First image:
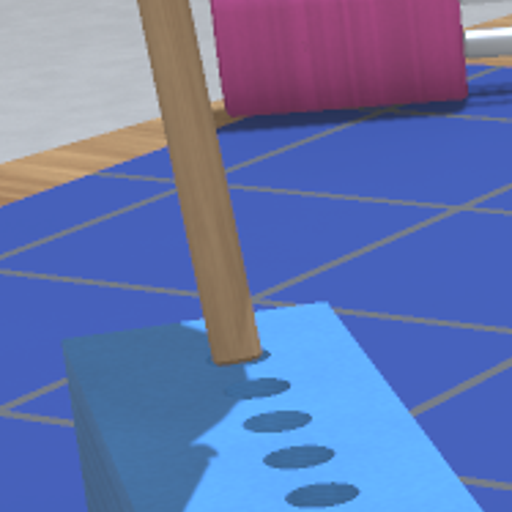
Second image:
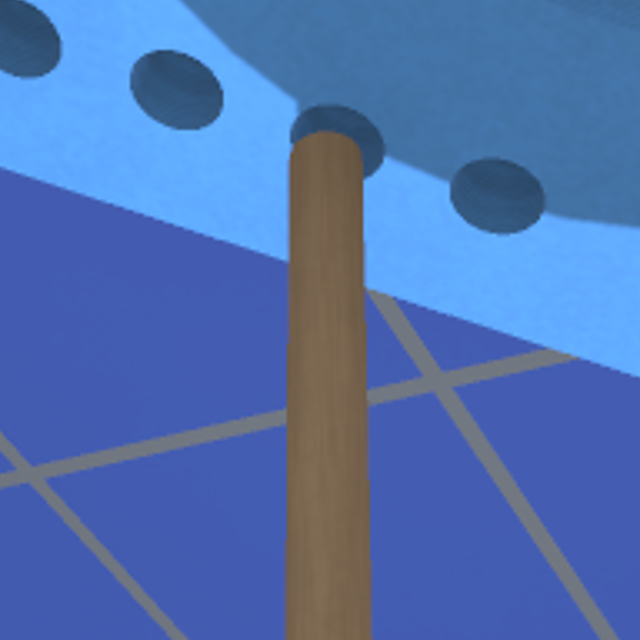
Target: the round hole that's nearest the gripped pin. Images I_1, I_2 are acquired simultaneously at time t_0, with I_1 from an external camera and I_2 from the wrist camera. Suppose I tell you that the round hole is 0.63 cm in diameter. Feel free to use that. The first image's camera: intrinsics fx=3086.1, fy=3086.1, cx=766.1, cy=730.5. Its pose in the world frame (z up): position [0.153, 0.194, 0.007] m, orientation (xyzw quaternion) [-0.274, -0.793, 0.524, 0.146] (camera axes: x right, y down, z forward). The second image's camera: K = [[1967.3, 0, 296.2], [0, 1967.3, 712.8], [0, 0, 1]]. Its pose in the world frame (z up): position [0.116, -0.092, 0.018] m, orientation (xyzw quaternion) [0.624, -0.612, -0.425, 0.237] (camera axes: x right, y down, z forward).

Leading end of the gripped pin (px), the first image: [238, 362]
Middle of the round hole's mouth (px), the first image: [257, 388]
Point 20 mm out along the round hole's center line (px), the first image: [230, 178]
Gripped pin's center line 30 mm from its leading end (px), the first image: [170, 37]
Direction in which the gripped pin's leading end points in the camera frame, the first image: [0.17, 0.96, 0.21]
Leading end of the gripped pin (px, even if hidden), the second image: [325, 156]
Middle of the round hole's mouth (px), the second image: [337, 144]
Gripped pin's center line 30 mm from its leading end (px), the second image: [328, 530]
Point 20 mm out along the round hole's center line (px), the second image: [259, 368]
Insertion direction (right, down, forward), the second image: [0.24, -0.82, 0.53]
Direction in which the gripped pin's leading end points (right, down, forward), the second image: [0.00, -0.84, 0.54]
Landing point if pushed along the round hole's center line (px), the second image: [336, 125]
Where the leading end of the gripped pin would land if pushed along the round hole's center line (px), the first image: [242, 391]
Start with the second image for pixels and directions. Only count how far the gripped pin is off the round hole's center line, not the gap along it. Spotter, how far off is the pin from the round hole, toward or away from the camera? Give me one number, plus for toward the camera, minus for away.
+1 mm
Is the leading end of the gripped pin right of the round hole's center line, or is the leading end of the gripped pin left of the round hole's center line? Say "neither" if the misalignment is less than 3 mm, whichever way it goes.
neither
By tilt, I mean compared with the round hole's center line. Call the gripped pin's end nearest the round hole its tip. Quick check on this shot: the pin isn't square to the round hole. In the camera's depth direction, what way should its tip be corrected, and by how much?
Toward the camera, 3°
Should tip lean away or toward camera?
toward
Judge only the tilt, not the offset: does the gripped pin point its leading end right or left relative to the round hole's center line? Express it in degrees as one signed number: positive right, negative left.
-13
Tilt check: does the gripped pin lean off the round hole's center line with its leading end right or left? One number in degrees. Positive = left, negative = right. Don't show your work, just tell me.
13
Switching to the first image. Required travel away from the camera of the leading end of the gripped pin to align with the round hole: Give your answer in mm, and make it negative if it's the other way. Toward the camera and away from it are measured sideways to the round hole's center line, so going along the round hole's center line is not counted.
1
